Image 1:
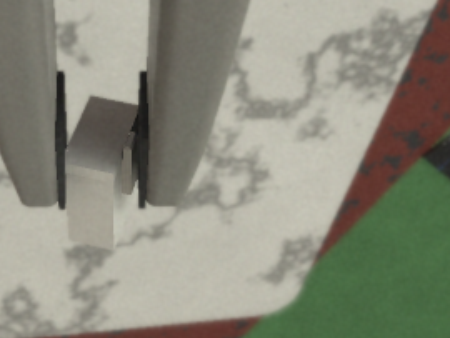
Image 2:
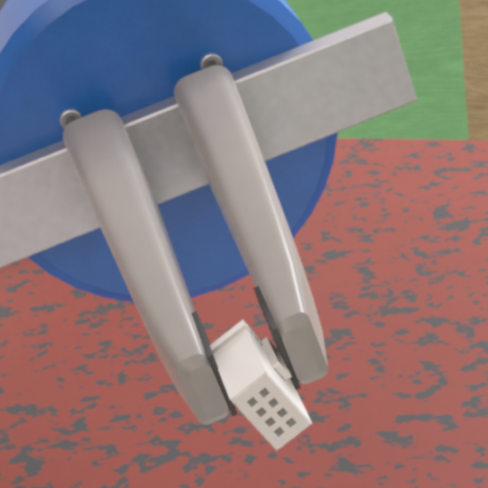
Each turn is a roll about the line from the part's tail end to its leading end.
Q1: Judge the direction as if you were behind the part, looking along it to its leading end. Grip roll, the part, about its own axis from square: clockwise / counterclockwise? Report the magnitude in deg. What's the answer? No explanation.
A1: Clockwise, 17°
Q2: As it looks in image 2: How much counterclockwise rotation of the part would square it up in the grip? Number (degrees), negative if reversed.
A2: -17
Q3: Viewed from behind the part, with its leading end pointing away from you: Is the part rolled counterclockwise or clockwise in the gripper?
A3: Clockwise
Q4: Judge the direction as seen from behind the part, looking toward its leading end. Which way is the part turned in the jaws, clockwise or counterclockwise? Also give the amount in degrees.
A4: Clockwise, 17°
